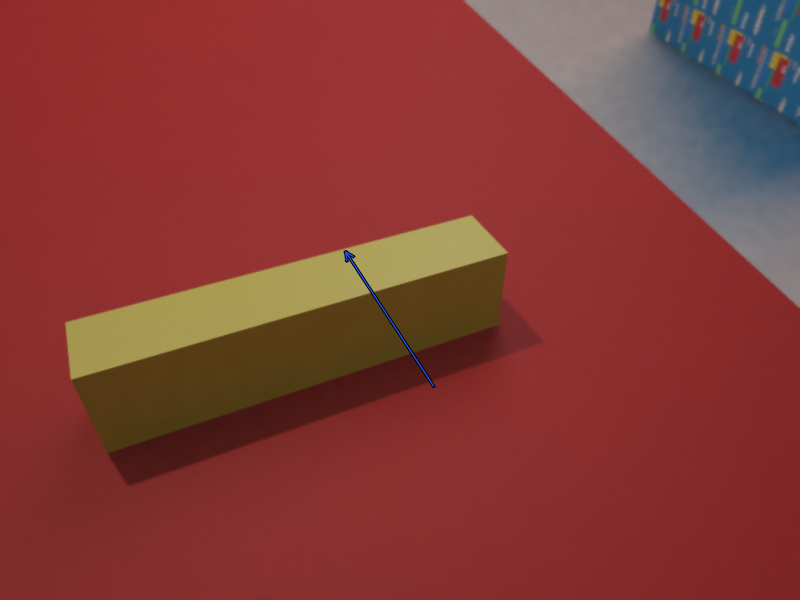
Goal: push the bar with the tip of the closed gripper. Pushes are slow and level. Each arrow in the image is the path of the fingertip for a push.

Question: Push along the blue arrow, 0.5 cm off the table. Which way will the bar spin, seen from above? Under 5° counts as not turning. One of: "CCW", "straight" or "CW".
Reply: CCW
